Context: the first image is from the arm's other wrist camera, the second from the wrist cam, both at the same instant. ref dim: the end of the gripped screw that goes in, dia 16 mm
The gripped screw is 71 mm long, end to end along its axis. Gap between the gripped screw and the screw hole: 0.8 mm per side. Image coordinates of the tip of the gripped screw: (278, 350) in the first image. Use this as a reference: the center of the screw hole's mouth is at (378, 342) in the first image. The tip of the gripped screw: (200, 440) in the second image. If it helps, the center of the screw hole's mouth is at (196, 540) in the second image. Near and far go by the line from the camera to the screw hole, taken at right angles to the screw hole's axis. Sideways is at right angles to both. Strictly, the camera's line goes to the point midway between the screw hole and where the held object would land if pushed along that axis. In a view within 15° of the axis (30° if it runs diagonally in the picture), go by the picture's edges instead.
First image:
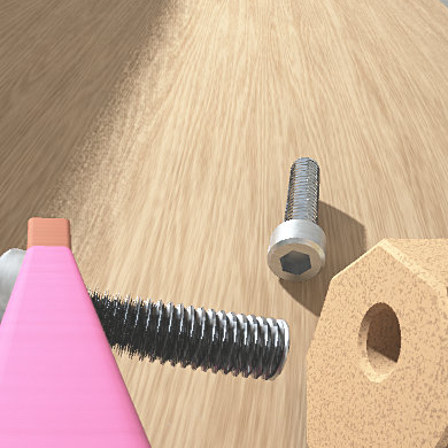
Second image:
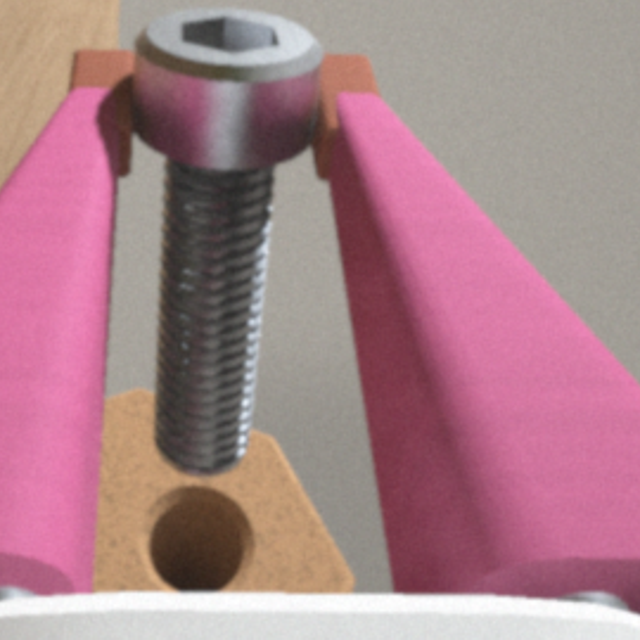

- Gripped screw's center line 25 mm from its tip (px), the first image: (180, 335)
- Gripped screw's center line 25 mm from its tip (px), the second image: (209, 316)
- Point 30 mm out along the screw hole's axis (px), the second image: (204, 435)
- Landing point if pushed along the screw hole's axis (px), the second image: (192, 542)
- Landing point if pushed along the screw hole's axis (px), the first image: (377, 345)

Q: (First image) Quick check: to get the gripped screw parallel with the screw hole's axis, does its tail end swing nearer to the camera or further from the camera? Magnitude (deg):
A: 4° nearer

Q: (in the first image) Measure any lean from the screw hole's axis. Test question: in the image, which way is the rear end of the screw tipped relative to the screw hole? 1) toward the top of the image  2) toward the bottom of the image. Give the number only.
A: 1

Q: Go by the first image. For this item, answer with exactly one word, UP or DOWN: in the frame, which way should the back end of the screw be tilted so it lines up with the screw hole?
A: DOWN

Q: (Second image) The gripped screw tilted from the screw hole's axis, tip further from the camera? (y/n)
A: No

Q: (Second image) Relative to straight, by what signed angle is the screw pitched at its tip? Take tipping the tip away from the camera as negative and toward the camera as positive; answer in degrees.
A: +8°

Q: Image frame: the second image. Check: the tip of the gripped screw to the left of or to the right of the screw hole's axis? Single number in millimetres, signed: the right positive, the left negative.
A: -1

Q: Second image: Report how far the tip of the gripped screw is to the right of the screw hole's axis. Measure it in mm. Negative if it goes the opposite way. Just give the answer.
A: -1
